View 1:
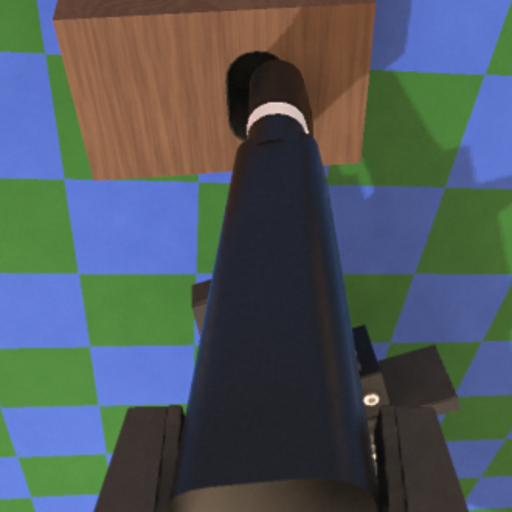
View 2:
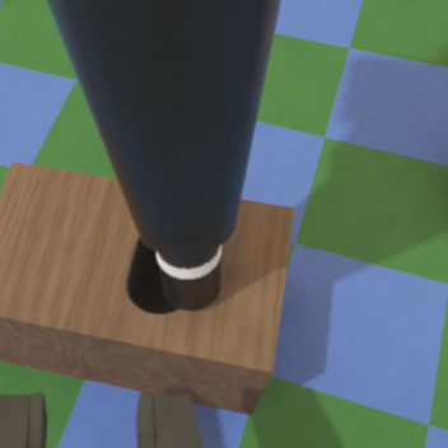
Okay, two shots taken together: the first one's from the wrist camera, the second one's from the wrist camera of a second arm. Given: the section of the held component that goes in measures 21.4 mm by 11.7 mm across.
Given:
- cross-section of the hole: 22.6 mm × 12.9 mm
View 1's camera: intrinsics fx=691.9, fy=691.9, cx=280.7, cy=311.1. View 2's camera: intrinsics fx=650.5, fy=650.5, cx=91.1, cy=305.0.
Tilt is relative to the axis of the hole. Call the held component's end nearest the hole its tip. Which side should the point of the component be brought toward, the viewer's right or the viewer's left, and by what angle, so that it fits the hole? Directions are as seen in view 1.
The viewer's left, 7°

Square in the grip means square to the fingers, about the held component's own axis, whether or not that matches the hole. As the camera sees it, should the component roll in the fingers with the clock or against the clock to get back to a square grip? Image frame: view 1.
with the clock

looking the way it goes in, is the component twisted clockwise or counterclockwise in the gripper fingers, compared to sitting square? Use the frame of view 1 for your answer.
counterclockwise

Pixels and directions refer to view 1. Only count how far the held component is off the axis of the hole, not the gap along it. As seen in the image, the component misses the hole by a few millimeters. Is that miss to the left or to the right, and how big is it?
To the right, 5.4 mm

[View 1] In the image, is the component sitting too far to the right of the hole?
Yes

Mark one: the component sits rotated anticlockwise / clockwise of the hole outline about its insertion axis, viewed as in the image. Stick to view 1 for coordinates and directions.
anticlockwise

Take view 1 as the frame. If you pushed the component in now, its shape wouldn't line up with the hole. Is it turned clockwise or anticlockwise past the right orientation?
It's turned anticlockwise past it.

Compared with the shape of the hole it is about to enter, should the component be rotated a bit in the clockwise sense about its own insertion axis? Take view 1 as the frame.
Yes

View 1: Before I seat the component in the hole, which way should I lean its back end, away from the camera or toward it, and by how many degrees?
Toward the camera, by 4 degrees.
